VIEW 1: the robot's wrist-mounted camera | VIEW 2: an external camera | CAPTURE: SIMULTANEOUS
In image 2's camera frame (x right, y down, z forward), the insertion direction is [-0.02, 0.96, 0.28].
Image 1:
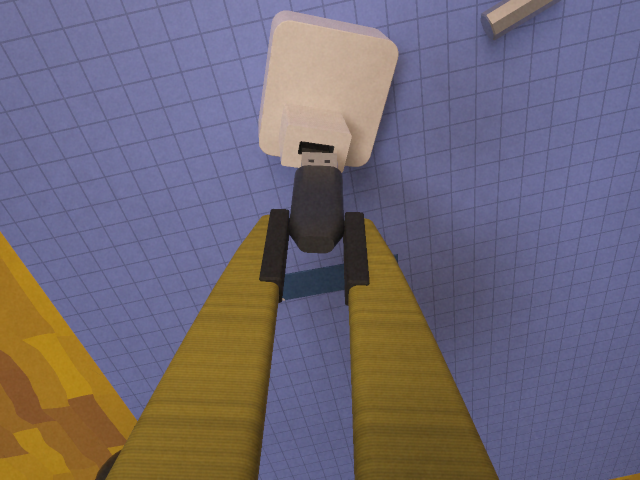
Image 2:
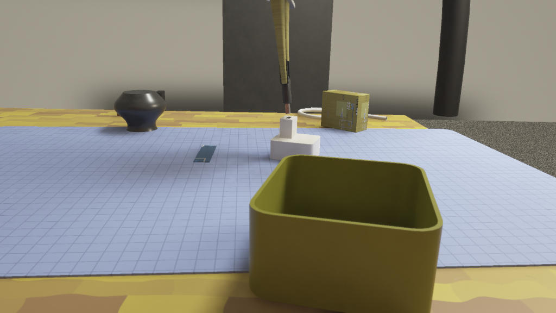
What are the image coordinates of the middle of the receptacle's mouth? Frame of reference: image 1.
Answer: x=316, y=150
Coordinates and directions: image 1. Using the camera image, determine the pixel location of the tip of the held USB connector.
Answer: x=319, y=157
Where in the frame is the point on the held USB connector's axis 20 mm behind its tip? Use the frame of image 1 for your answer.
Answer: x=318, y=191
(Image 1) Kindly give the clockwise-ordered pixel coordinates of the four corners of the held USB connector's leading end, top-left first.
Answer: x=302, y=151, x=337, y=152, x=336, y=164, x=301, y=162
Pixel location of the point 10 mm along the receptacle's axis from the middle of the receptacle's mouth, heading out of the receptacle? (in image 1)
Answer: x=319, y=162
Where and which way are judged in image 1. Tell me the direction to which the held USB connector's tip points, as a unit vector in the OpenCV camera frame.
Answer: [0.02, -0.65, 0.76]
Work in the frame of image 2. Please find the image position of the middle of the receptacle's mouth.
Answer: x=288, y=117
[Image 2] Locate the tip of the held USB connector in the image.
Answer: x=288, y=113
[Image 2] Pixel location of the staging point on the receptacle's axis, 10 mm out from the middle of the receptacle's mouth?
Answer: x=289, y=109
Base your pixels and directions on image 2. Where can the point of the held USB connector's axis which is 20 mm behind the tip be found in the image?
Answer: x=286, y=96
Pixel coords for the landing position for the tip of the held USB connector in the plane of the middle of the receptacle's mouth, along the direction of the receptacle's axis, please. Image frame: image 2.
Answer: x=287, y=117
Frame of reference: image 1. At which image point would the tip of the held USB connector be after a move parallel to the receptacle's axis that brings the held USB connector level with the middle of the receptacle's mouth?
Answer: x=317, y=152
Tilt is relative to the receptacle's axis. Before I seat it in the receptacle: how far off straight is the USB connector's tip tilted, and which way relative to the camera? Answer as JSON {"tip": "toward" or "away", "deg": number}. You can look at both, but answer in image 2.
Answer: {"tip": "toward", "deg": 8}
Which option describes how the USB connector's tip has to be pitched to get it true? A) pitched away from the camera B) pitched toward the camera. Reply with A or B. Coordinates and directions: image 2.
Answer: A
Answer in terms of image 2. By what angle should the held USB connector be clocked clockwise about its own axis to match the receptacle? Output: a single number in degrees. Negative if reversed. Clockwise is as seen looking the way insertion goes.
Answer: +10
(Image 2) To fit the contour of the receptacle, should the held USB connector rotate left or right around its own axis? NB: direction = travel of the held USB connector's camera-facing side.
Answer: Left
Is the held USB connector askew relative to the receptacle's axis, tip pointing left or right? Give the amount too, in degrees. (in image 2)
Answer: 6 degrees right
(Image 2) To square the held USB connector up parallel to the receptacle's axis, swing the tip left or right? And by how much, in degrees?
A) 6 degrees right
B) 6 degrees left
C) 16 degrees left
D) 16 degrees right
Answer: B
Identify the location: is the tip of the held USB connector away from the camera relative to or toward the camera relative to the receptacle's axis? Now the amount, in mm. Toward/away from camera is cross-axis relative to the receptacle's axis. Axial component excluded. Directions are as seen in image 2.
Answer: 1 mm toward
